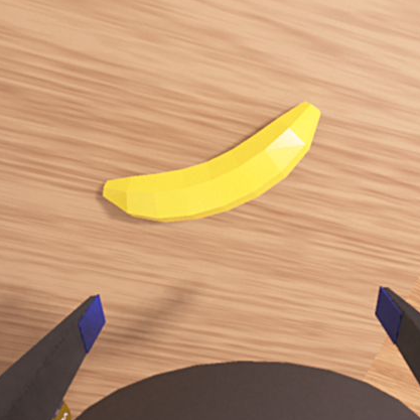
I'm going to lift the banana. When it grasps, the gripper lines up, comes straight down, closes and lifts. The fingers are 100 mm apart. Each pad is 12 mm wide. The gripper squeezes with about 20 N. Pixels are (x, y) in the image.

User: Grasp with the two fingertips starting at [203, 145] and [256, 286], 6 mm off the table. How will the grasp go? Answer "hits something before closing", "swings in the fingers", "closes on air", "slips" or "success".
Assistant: success
